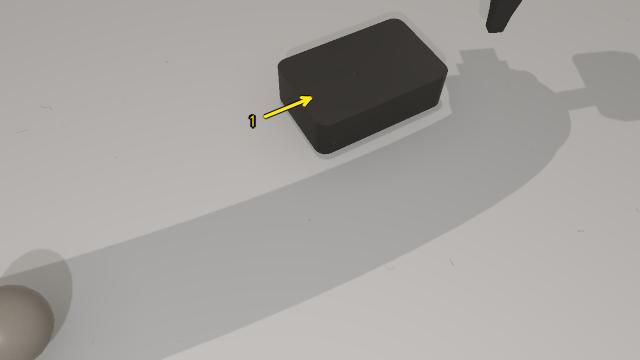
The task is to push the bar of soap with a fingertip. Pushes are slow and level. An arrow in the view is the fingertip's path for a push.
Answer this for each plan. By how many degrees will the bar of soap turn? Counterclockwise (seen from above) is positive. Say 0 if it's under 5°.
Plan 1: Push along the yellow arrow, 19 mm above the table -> 0
